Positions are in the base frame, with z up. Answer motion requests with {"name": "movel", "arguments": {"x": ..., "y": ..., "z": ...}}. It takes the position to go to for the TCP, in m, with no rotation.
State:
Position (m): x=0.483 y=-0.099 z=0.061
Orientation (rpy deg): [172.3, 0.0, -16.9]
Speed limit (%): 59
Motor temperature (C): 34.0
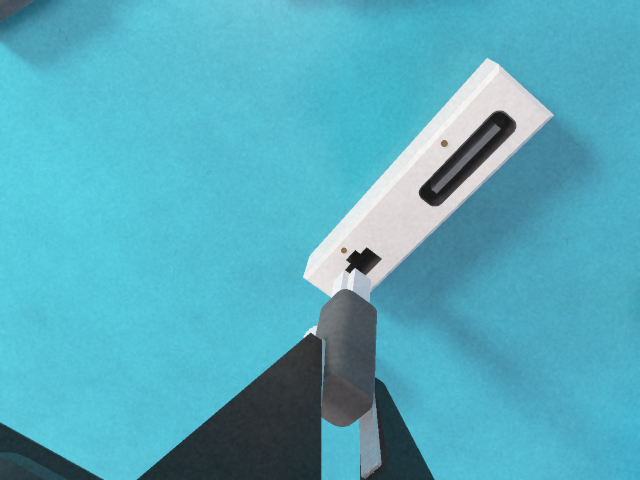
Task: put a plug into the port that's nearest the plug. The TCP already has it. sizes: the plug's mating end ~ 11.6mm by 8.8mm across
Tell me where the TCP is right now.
x=0.483 y=-0.099 z=0.061
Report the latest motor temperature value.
34.0 C
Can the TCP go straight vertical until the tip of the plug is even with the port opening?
{"name": "movel", "arguments": {"x": 0.483, "y": -0.099, "z": 0.054}}
